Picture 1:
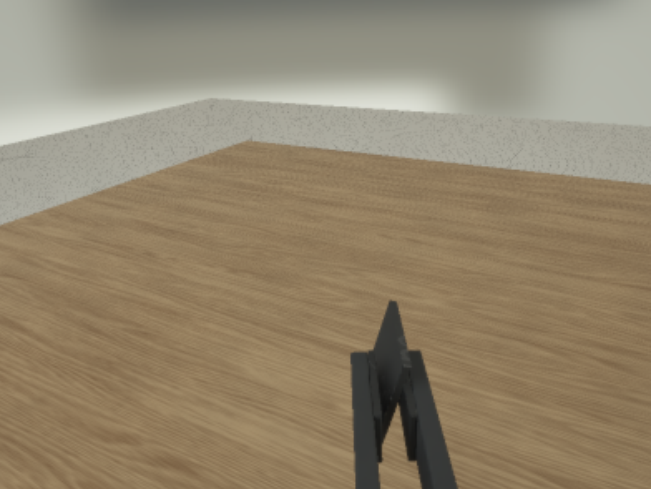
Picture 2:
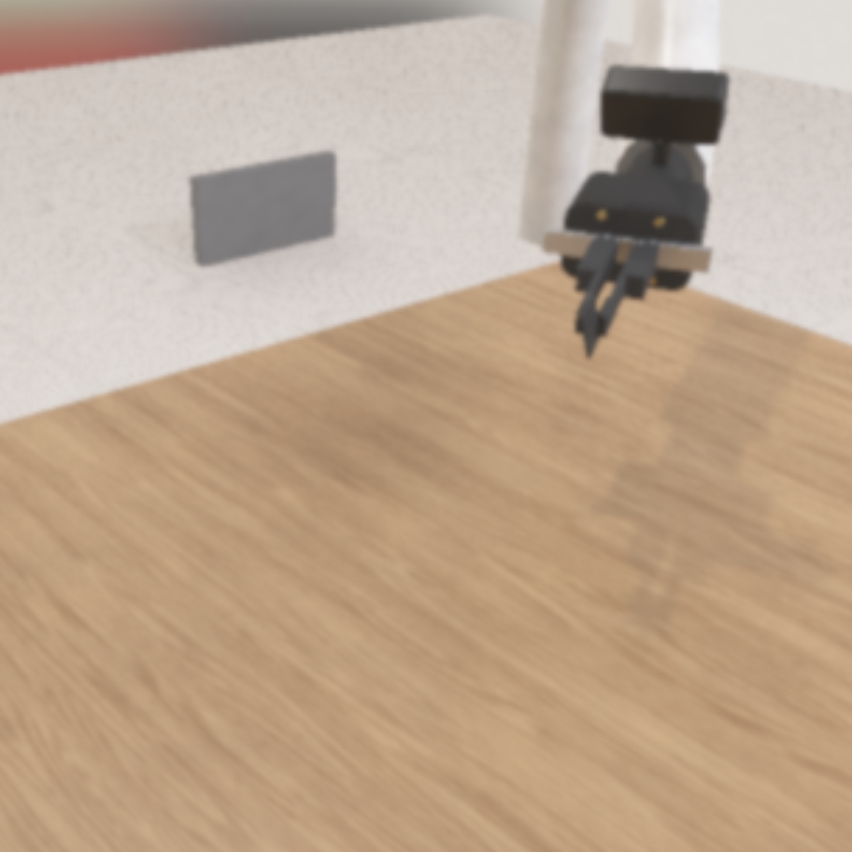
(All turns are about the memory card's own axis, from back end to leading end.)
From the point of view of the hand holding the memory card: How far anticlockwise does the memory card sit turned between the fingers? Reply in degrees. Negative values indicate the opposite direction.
-17

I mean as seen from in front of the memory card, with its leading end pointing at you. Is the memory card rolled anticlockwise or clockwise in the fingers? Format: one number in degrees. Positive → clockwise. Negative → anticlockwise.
-17
